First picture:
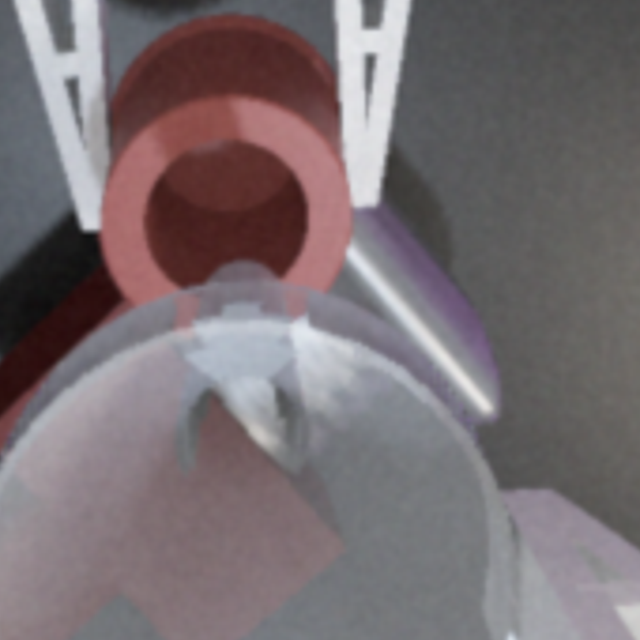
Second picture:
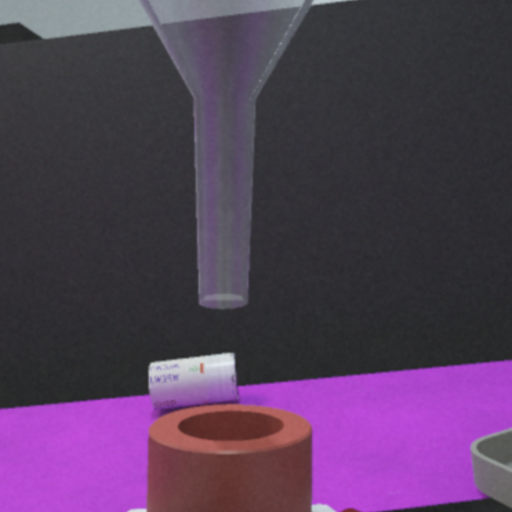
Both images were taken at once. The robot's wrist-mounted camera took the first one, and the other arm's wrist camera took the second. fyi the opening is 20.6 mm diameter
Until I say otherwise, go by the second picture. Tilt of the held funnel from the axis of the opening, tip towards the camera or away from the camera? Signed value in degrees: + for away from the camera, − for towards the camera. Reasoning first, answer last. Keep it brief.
If it were straight, the held funnel would be seen about 85° from end-on
It's seen about 75° from end-on
Its rear end leans 85 - 75 = 10° towards the camera, so its tip points away from the camera
=> 10
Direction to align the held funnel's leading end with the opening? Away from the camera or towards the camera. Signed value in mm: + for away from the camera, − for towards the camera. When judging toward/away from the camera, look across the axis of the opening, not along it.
0.0
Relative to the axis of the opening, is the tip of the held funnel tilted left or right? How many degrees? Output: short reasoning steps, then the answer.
Tip at (223, 302)
50 mm back along its center line: (225, 43)
If it were straight, that would be at (227, 53)
The difference has a component of 2.1 px left
At about 5.12 px/mm, that's 2.1 / 5.12 = 0.4 mm
Its rear end leans asin(0.4 / 50) = 0° that way
=> 0°
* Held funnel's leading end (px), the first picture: (242, 305)
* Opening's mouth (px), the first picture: (226, 220)
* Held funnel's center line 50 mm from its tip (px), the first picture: (242, 483)
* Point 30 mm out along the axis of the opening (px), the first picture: (224, 335)
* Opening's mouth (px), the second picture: (231, 424)
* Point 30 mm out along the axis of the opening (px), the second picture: (233, 269)
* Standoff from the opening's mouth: 23.5 mm
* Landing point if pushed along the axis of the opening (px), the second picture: (221, 424)
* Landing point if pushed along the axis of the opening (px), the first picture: (242, 218)
